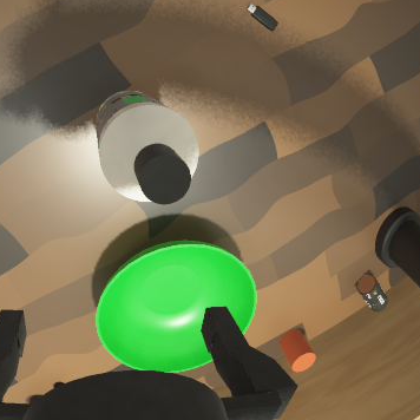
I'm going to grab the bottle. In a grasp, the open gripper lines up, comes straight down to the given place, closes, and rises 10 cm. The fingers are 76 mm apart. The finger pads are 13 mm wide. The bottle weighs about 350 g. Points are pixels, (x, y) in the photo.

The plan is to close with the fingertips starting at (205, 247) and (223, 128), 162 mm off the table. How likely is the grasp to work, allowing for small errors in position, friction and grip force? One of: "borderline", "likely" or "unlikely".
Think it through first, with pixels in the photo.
Way in: clear.
Between the pads: nothing. They close 14 mm to the side of it.
Answer: unlikely
